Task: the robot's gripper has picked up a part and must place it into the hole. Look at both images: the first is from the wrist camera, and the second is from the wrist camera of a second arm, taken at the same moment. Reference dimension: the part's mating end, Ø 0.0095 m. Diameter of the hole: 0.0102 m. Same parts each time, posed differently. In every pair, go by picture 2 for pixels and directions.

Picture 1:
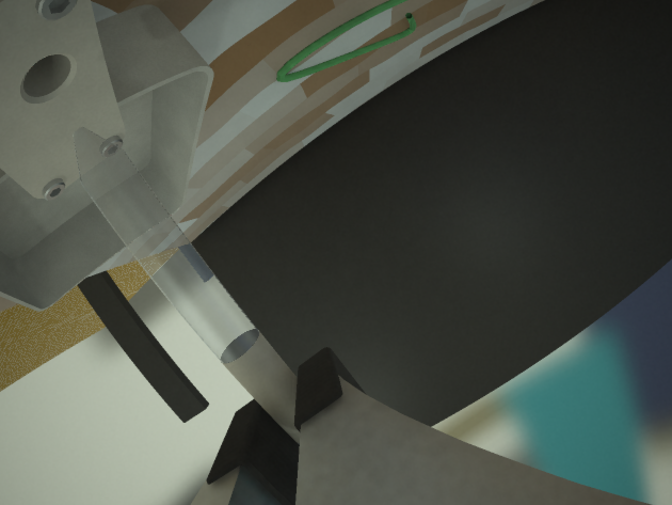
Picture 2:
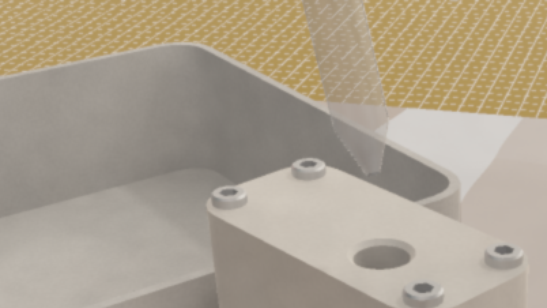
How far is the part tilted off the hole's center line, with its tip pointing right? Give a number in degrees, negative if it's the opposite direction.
+10.7
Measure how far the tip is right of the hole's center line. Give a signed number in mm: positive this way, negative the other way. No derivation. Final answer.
-0.9
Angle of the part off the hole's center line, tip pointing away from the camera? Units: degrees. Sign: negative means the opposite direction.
-9.8
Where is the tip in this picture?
(373, 174)
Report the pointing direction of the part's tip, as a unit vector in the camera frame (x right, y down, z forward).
[0.19, 0.89, 0.41]
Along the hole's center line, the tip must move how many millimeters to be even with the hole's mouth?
14.5 mm

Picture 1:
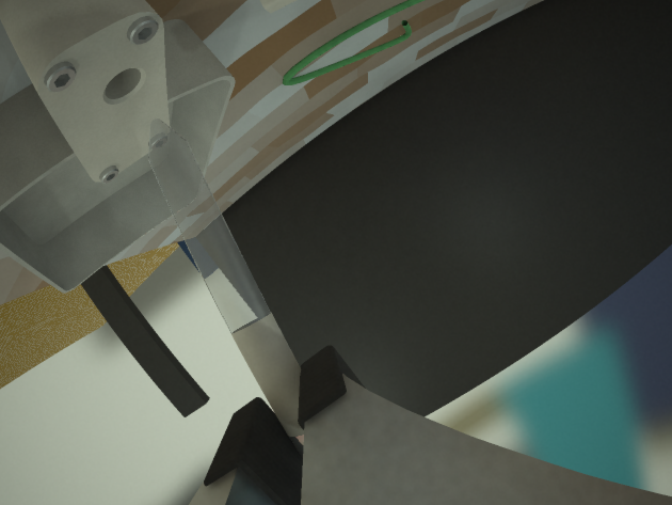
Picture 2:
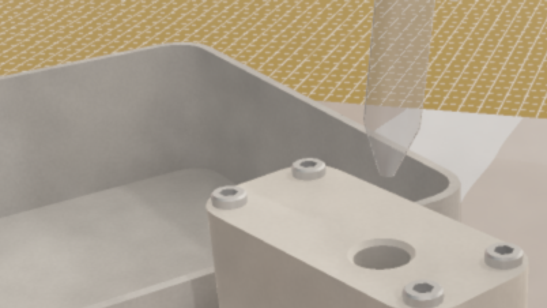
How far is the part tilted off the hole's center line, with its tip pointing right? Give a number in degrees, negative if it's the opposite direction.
-7.9
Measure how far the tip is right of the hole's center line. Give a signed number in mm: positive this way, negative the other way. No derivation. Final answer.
+1.4
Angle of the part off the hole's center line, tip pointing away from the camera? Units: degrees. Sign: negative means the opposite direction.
-7.4
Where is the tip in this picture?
(386, 174)
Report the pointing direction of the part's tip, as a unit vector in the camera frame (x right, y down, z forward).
[-0.13, 0.89, 0.43]
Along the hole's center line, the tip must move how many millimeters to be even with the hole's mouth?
15.7 mm

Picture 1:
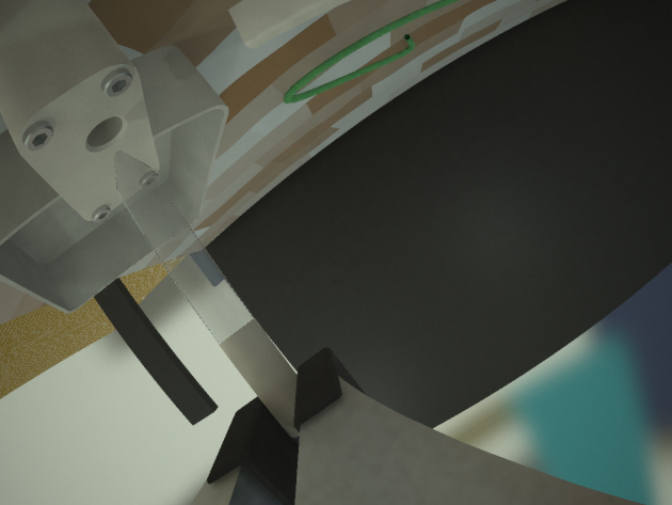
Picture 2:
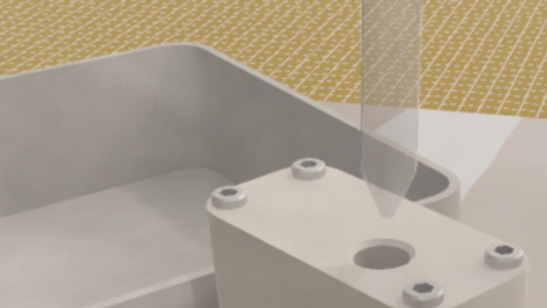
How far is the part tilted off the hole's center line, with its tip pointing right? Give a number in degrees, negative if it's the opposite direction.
-3.1
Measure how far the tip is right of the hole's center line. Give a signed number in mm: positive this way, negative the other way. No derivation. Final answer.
+1.3
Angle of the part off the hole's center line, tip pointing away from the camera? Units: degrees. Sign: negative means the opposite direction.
+0.3
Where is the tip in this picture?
(387, 215)
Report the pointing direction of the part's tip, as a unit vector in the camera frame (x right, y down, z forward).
[-0.06, 0.83, 0.55]
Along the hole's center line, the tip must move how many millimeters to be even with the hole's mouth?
7.8 mm
